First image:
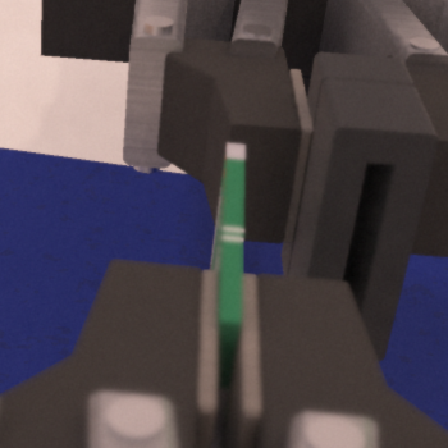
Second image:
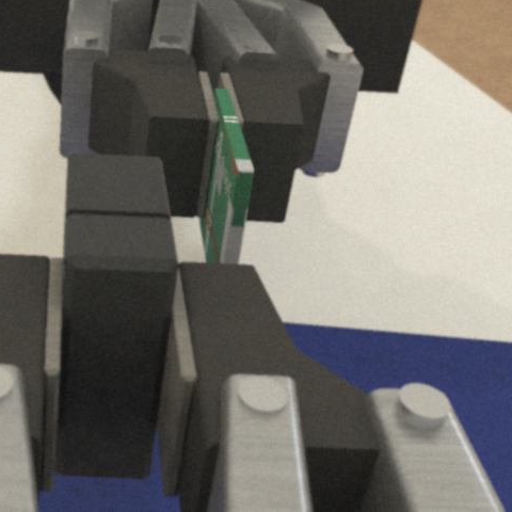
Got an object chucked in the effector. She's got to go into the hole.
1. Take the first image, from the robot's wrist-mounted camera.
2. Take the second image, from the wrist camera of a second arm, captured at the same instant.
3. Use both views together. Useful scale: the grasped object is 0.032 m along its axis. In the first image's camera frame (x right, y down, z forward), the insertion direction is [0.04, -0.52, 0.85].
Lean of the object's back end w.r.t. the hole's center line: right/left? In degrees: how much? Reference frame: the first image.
Left, 3 degrees
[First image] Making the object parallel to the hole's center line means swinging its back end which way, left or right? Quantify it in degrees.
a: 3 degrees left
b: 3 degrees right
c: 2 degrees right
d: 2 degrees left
b
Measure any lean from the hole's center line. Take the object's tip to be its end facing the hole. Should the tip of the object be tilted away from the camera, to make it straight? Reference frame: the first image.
Yes
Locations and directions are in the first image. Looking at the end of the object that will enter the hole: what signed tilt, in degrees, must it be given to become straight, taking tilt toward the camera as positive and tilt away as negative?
-3°
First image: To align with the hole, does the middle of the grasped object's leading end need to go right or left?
Right
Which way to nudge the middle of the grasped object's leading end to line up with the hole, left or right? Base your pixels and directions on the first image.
Right
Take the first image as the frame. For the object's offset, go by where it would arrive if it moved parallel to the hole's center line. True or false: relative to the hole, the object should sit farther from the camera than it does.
True
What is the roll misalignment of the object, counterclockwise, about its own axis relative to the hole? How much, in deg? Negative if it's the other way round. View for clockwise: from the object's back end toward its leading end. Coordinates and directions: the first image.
0
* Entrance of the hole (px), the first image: (361, 252)
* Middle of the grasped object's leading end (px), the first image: (224, 226)
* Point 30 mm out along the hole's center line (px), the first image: (403, 416)
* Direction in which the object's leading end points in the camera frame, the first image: [0.09, -0.57, 0.82]
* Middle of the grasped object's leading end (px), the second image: (233, 249)
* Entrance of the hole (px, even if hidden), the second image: (106, 263)
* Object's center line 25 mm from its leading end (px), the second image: (216, 172)
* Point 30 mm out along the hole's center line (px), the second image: (102, 161)
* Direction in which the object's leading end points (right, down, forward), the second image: [-0.06, 0.48, -0.88]
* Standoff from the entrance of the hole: 0.9 mm
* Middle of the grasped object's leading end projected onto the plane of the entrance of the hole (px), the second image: (234, 252)
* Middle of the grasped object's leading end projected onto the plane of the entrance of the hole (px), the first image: (224, 222)
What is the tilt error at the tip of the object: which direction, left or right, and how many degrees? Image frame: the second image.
Left, 2°
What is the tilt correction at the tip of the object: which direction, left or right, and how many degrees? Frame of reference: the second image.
Right, 2°
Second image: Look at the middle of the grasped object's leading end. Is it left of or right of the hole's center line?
Right
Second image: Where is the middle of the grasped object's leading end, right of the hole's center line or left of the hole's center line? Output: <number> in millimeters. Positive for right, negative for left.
17.7
